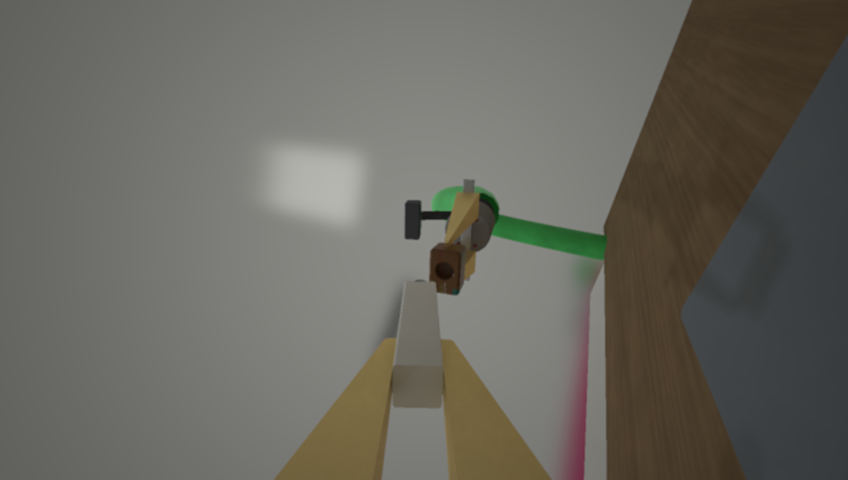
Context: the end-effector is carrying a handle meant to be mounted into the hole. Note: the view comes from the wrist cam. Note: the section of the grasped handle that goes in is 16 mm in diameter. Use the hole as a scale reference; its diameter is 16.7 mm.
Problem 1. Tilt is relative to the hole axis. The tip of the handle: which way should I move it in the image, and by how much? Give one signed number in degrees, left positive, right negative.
-19°
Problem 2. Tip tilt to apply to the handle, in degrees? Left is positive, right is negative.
-19°
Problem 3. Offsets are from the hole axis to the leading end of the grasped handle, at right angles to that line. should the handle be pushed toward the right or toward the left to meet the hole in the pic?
toward the right
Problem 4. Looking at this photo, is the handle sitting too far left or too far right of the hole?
It's sitting too far left.
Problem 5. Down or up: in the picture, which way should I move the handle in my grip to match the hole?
down
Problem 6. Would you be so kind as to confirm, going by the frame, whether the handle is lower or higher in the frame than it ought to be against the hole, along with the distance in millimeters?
Higher, 4 mm
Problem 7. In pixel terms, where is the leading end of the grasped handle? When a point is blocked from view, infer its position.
(420,289)
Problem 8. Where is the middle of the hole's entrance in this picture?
(444,271)
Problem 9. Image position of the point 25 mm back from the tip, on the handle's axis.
(419,304)
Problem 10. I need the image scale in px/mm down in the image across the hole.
1.1
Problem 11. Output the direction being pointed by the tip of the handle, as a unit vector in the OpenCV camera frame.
[0.00, -0.23, 0.97]
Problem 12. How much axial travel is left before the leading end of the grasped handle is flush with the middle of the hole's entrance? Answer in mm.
50 mm
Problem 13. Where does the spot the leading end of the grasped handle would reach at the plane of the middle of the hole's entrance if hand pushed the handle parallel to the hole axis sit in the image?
(438,266)
